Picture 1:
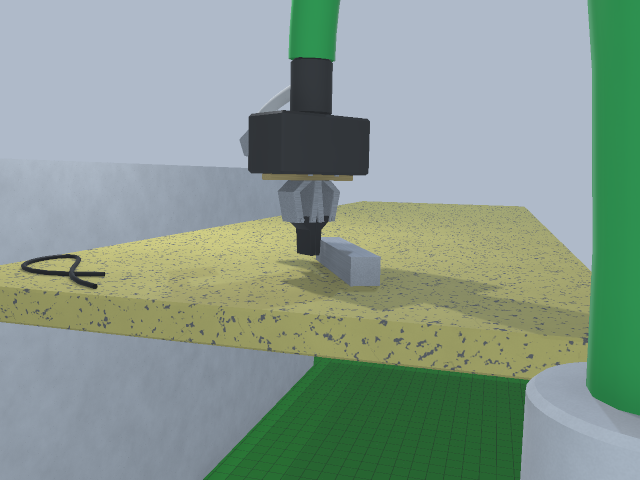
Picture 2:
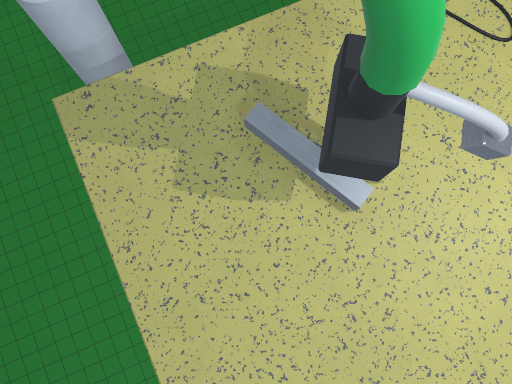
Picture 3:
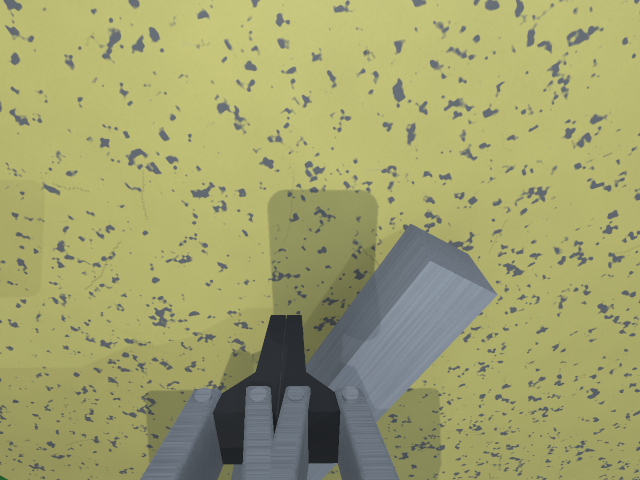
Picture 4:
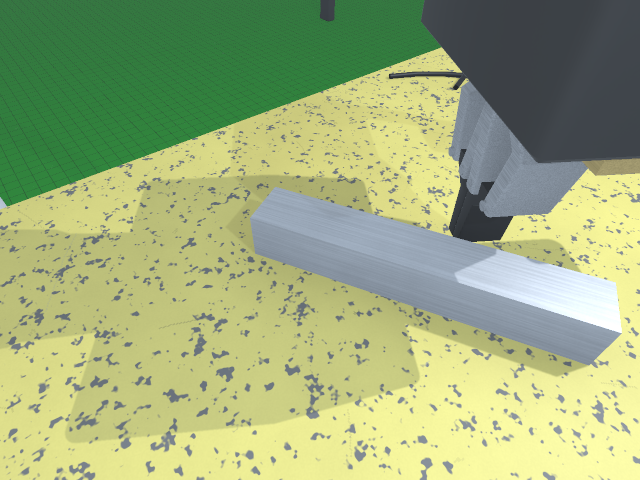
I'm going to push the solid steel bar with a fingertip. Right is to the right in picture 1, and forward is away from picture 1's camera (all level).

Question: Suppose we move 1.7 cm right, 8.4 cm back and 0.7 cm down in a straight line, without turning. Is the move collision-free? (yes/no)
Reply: yes
